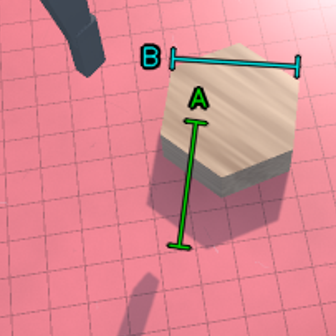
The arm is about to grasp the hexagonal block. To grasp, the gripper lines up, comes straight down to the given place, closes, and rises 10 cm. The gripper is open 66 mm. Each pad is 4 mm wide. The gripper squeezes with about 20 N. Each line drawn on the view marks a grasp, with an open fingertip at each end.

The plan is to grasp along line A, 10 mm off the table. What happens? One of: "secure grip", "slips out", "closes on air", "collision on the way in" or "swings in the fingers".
collision on the way in
